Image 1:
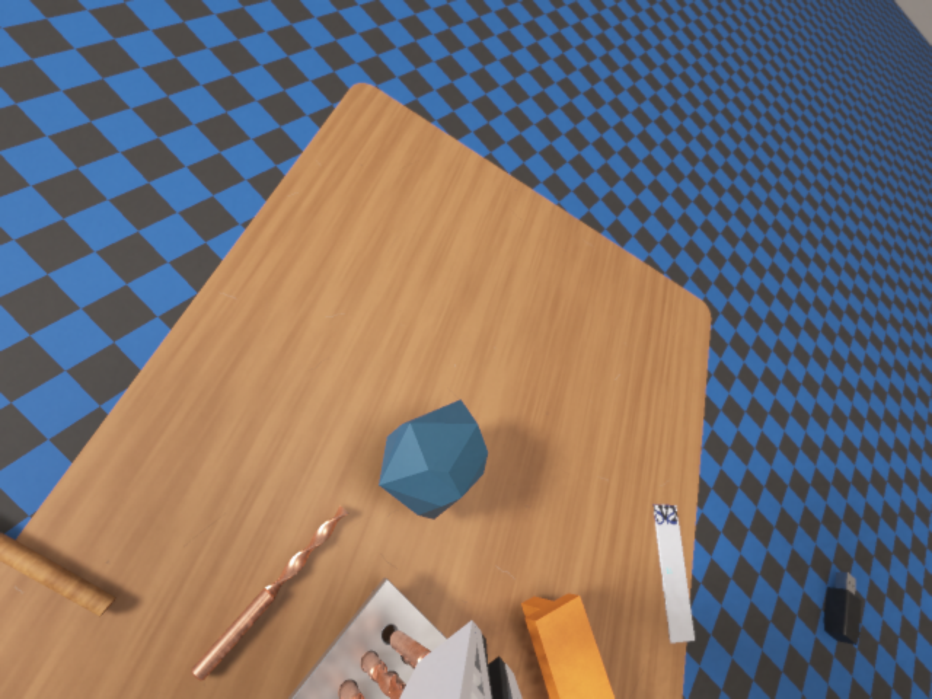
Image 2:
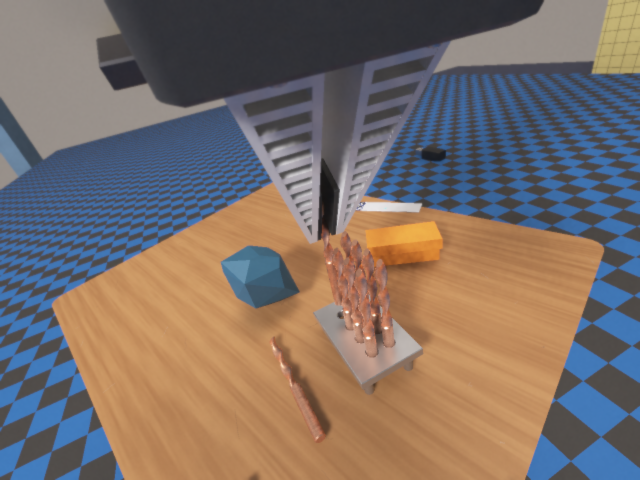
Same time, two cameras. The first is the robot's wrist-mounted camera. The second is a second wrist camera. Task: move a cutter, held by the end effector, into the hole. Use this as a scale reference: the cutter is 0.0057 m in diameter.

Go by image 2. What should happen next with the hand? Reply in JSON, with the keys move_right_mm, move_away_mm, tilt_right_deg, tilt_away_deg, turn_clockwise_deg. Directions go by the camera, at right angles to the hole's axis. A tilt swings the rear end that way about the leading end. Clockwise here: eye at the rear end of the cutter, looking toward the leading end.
{"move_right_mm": -0.1, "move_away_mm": -0.1, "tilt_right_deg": 0, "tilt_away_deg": 0, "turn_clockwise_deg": 0}
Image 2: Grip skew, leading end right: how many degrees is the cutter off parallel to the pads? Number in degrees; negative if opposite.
0.0
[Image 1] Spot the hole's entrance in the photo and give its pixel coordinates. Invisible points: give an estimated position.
(389,634)
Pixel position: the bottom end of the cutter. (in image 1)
(397,639)
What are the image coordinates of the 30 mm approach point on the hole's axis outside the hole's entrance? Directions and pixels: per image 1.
(416,654)
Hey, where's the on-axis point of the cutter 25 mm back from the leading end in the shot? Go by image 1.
(421,657)
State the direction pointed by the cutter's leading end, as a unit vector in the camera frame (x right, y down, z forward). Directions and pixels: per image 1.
[-0.41, 0.32, 0.85]
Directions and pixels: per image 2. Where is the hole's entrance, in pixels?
(342,314)
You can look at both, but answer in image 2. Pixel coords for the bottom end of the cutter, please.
(339,302)
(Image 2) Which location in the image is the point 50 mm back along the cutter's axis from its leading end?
(322,227)
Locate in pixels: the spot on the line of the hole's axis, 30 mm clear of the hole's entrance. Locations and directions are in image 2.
(333,274)
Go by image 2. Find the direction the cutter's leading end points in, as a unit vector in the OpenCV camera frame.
[0.19, 0.83, 0.52]
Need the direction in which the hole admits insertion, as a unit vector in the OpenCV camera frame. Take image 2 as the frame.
[0.19, 0.83, 0.52]
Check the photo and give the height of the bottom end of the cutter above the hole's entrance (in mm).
9 mm
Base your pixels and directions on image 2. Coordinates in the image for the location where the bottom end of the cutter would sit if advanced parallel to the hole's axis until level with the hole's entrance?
(342,314)
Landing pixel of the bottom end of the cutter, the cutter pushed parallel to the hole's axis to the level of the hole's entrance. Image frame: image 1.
(390,634)
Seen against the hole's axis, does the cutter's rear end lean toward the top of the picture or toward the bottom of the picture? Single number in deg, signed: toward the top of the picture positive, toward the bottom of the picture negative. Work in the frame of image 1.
0.1
